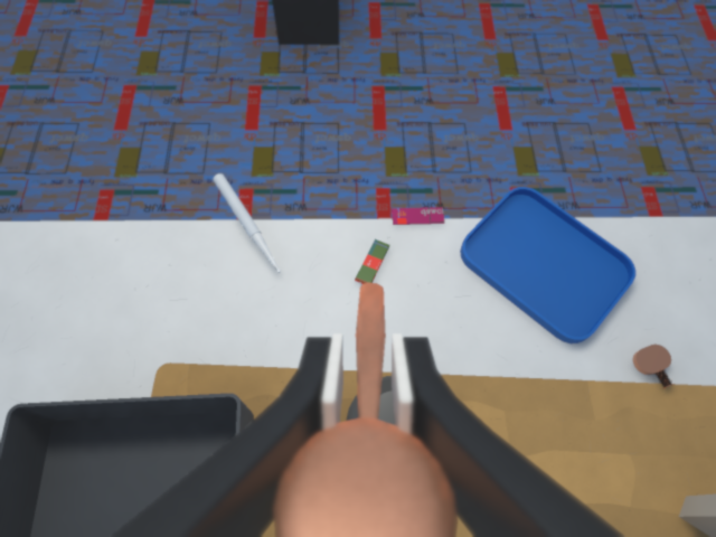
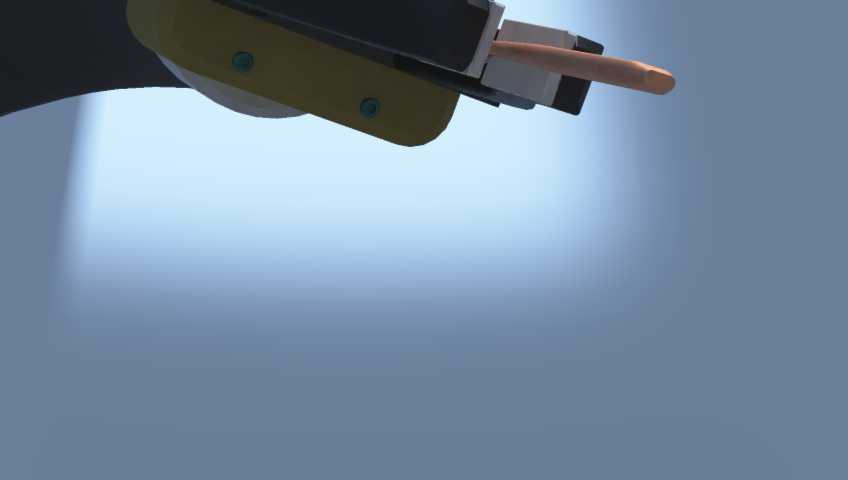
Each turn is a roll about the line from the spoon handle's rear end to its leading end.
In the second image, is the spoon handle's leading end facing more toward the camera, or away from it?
toward
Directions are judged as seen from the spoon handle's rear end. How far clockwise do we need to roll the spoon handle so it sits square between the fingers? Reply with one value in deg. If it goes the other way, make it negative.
-3.7
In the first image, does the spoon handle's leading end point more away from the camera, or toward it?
away
